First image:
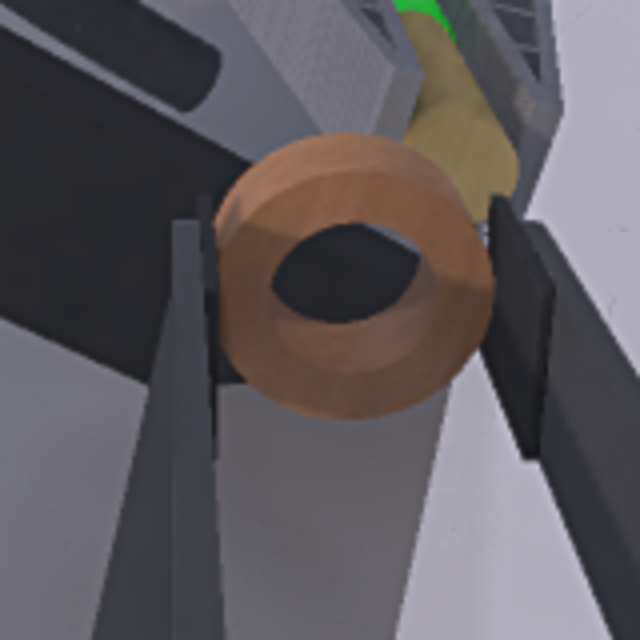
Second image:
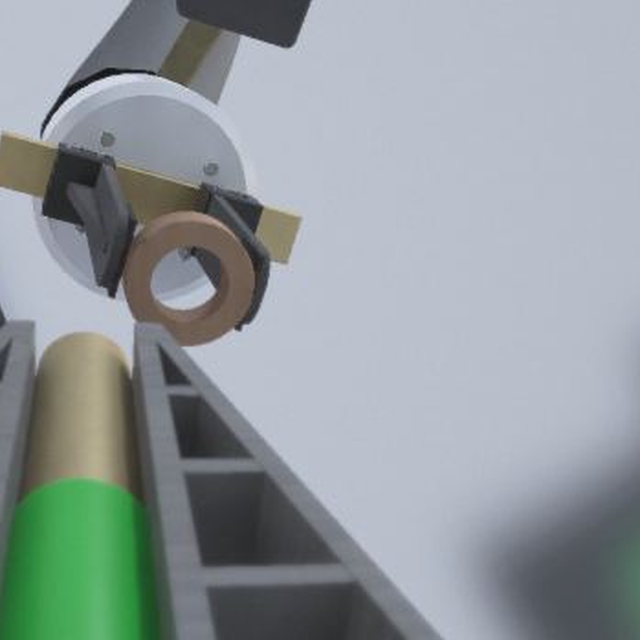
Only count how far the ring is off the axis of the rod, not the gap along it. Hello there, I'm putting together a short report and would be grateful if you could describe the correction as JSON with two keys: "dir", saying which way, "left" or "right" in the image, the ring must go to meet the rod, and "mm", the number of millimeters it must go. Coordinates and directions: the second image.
{"dir": "left", "mm": 22}

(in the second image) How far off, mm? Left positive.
-22 mm

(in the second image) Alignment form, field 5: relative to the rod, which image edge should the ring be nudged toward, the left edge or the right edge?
Left edge
